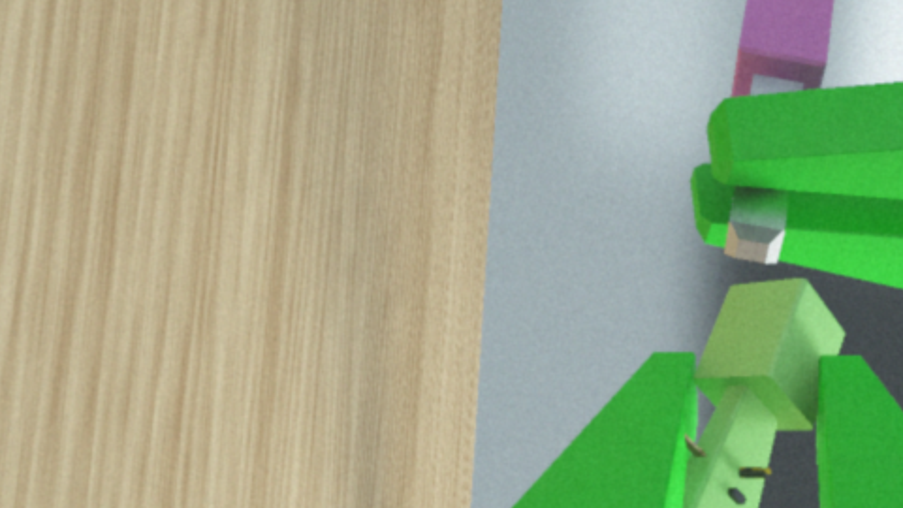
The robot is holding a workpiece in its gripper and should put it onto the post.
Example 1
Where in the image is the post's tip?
(752, 251)
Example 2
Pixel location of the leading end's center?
(787, 309)
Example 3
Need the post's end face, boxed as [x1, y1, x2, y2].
[735, 239, 770, 263]
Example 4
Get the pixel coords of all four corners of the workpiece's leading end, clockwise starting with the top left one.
(728, 284), (805, 276), (847, 333), (772, 338)
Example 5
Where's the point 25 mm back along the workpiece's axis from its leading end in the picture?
(731, 462)
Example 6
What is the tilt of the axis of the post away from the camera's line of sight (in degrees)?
54°
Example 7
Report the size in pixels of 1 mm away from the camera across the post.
4.0
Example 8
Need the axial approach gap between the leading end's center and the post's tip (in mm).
13.3 mm
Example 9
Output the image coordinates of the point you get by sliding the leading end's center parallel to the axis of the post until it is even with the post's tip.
(797, 233)
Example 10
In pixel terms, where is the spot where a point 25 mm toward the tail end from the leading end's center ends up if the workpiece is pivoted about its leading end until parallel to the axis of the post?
(768, 471)
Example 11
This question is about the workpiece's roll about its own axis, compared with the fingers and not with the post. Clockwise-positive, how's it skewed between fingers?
-31°
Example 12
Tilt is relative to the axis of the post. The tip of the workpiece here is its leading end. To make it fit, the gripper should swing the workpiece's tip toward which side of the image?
Left
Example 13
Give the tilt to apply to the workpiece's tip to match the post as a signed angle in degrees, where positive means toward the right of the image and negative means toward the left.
-11°
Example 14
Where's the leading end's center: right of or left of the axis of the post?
right
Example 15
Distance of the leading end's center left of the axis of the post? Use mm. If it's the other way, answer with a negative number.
-6.2
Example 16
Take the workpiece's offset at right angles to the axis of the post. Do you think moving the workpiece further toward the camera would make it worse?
Yes
